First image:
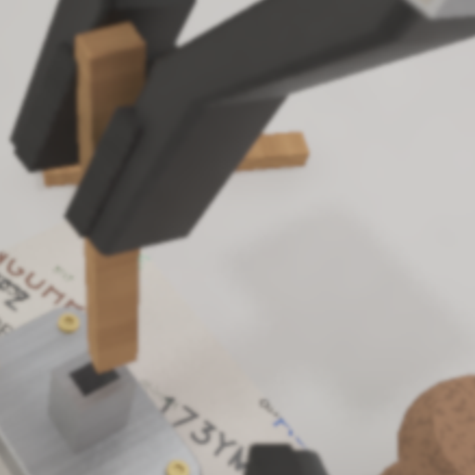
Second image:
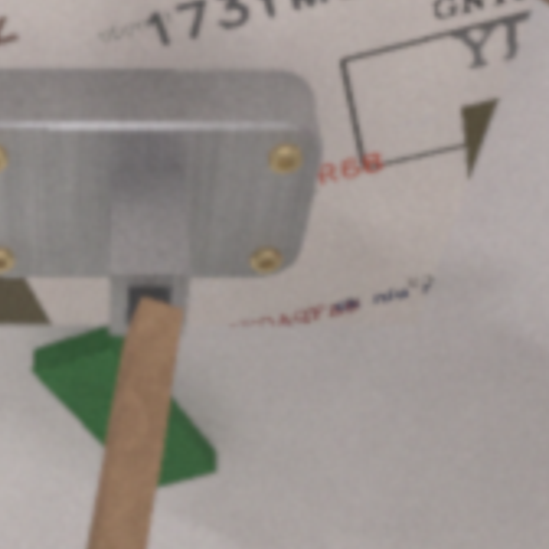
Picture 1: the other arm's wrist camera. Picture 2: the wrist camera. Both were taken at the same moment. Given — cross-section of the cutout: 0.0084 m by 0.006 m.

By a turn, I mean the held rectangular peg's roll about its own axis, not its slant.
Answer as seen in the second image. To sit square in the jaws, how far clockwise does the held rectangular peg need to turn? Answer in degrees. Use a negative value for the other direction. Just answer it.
-13

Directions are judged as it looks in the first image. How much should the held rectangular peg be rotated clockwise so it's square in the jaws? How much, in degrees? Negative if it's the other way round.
-13

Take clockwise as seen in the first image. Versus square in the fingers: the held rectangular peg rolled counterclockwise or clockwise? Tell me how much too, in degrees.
Clockwise, 13°

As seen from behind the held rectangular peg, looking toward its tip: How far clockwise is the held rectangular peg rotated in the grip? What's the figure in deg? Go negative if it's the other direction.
13
